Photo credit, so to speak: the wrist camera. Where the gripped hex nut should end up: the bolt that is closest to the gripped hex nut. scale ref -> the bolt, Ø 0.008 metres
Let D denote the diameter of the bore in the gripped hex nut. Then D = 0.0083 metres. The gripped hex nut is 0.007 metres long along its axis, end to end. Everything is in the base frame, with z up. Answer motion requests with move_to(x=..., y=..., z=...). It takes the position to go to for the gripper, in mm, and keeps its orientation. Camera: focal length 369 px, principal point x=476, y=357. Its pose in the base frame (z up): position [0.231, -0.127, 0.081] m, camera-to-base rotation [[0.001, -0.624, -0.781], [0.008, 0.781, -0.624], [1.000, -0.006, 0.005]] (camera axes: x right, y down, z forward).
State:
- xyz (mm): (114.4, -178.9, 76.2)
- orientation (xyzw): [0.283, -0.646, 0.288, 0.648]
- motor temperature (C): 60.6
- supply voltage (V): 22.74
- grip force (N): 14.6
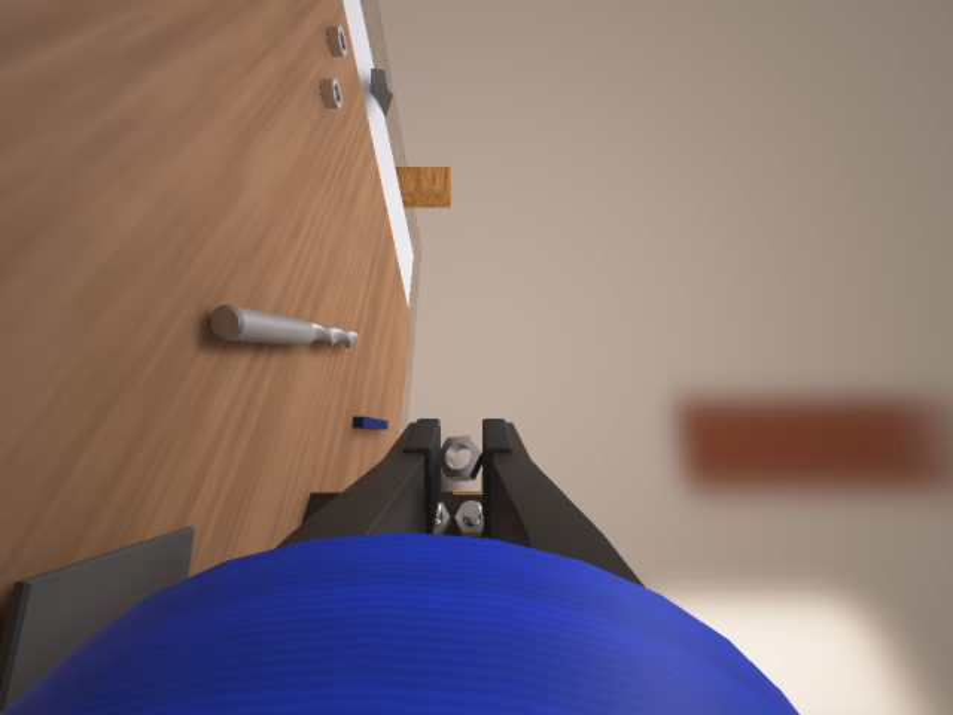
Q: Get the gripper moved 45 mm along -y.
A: move_to(x=114.4, y=-223.9, z=76.2)
